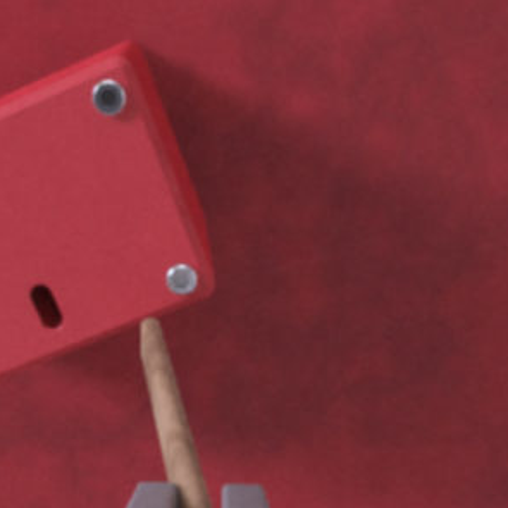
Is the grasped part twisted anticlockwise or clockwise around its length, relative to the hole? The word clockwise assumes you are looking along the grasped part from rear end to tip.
Clockwise

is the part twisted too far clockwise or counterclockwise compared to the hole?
clockwise

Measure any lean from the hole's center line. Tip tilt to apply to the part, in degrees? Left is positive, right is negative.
-5°

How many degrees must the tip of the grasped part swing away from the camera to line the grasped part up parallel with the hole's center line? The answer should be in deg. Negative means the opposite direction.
-1

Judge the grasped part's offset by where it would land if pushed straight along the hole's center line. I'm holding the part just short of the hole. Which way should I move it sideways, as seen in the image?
Left.

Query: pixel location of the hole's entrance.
(46, 307)

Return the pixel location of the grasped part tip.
(150, 339)

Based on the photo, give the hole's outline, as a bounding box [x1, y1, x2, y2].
[30, 285, 63, 329]

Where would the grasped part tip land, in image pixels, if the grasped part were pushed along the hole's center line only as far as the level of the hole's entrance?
(151, 323)

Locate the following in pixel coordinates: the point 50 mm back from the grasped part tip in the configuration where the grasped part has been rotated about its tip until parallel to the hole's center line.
(144, 453)
